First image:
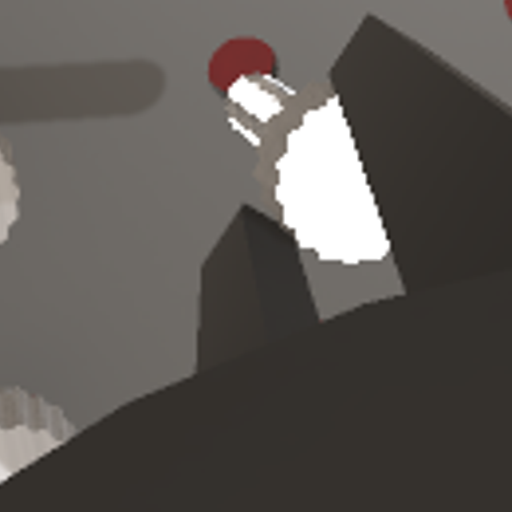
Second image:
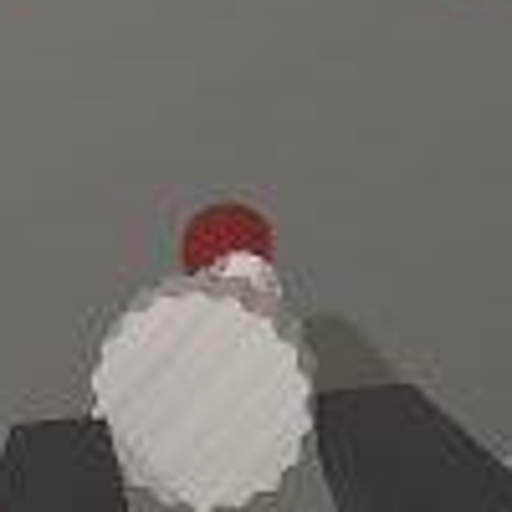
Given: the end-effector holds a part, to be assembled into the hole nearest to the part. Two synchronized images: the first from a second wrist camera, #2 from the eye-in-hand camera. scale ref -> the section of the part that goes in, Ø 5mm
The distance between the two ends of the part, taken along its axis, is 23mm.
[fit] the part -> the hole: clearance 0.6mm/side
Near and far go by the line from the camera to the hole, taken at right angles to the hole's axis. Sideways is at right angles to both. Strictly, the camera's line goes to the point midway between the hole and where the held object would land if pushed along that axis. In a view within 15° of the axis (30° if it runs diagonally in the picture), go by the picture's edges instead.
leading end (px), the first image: (254,102)
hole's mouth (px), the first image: (243,70)
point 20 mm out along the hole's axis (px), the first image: (288,177)
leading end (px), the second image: (242,289)
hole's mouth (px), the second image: (228,249)
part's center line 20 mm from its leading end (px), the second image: (206,384)
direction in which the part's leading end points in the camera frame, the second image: [0.20, -0.04, 0.98]
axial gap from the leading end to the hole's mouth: 8 mm
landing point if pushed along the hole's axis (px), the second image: (226,259)
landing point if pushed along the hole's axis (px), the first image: (238,65)
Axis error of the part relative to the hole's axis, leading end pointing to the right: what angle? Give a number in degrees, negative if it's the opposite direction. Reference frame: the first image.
-11
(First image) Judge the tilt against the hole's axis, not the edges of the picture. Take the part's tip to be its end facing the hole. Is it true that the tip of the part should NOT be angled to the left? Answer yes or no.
yes
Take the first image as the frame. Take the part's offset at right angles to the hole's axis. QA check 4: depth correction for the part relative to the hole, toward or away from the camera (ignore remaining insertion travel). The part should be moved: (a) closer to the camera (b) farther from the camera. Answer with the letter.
b
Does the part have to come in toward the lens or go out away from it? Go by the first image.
out
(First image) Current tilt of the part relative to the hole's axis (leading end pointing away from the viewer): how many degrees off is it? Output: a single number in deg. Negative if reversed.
7
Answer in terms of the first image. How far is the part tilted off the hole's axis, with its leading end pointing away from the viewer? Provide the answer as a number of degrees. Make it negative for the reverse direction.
7
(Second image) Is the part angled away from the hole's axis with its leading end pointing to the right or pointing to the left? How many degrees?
right, 12 deg
